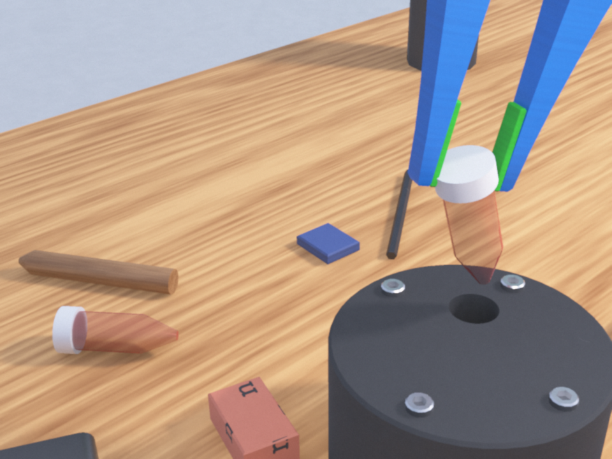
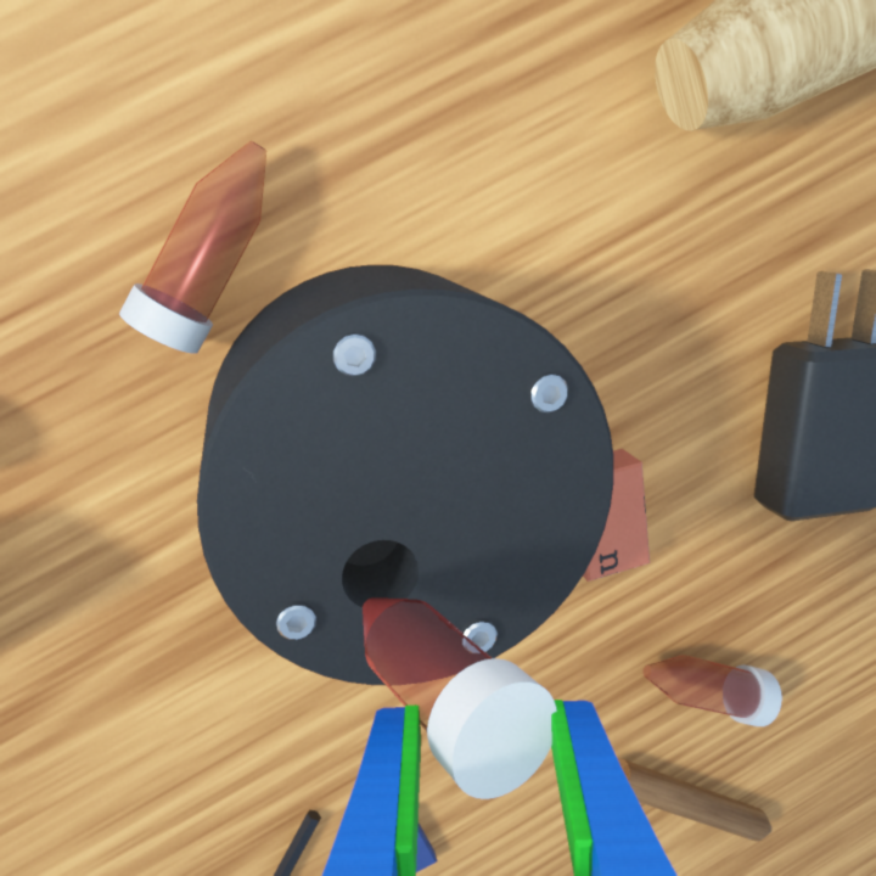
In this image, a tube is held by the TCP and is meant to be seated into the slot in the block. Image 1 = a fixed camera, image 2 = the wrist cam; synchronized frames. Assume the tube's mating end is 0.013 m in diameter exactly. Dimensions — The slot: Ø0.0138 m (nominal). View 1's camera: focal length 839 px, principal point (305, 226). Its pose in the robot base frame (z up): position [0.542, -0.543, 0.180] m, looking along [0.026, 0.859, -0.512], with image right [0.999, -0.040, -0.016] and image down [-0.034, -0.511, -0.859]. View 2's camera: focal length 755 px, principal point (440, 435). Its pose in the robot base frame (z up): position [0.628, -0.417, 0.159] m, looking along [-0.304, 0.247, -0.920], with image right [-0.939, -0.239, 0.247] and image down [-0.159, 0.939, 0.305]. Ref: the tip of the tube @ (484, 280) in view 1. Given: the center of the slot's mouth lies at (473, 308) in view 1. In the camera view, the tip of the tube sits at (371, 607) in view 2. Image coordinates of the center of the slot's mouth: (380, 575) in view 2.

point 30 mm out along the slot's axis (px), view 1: (484, 213)
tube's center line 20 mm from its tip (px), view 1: (473, 224)
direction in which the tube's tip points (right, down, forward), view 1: [0.26, 0.76, 0.60]
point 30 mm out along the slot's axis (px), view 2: (418, 677)
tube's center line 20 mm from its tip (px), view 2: (429, 664)
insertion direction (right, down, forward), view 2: [-0.25, -0.30, 0.92]
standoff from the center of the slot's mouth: 7.7 mm
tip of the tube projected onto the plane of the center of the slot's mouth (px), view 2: (364, 584)
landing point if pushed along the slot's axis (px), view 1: (481, 303)
